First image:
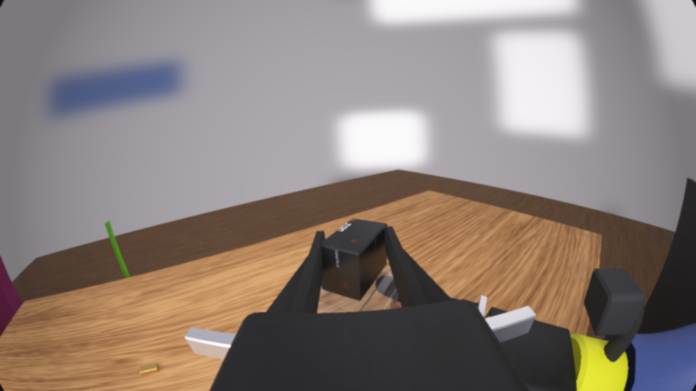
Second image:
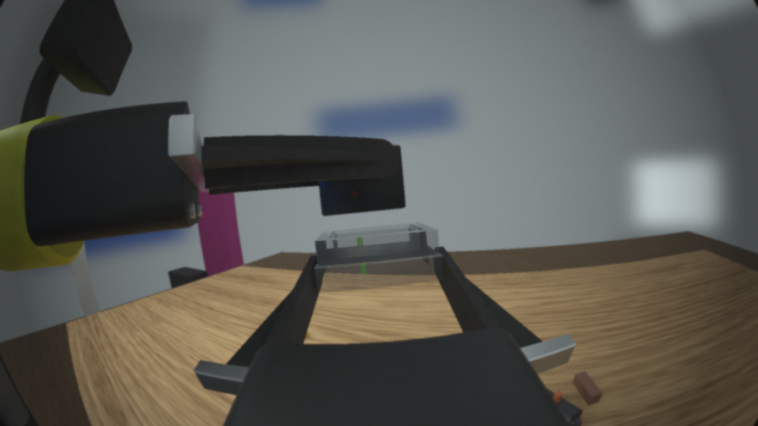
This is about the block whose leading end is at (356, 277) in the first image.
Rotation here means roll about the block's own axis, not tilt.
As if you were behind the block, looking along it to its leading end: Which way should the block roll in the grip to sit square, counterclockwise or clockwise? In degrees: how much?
Counterclockwise, 28.3 deg
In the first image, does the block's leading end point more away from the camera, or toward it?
Away
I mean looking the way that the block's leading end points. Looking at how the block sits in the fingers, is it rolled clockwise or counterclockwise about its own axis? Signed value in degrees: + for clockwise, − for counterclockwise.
28.3
